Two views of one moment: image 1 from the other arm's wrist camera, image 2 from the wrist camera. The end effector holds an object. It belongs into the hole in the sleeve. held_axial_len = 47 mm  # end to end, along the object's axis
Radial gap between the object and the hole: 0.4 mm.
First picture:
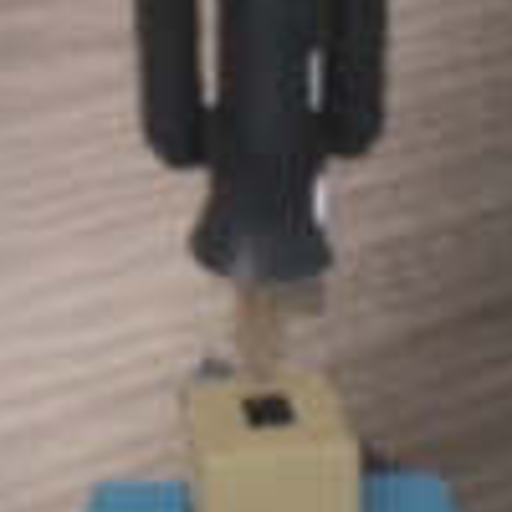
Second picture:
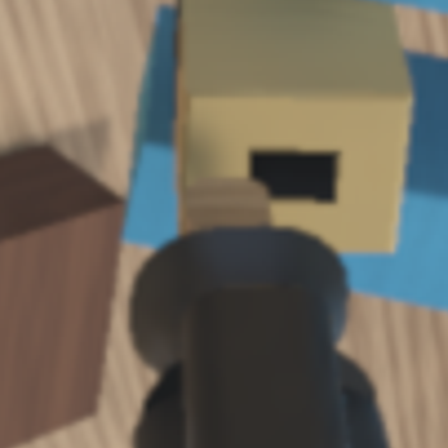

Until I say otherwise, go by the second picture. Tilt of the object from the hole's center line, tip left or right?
Left
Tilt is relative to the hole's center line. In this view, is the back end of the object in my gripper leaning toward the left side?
No
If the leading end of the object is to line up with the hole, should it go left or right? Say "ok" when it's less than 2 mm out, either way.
Right
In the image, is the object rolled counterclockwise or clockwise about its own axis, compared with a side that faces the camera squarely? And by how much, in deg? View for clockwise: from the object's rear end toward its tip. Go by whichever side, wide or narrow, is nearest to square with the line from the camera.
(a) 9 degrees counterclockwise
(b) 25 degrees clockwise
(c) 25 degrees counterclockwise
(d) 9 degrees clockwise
d
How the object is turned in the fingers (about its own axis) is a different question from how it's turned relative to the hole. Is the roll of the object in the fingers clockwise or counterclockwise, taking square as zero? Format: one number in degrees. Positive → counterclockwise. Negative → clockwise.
-2
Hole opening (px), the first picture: [267, 411]
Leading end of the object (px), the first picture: [257, 372]
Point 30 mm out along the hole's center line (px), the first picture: [262, 77]
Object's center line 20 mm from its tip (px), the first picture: [262, 167]
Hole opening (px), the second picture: [293, 176]
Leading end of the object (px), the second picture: [220, 189]
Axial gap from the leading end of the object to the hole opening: 1.5 mm
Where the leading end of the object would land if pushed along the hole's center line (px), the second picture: [220, 176]
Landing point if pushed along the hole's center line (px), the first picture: [257, 386]
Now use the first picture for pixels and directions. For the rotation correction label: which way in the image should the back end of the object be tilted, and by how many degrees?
Left, 2°
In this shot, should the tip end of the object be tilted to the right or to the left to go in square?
It should be tilted to the right.
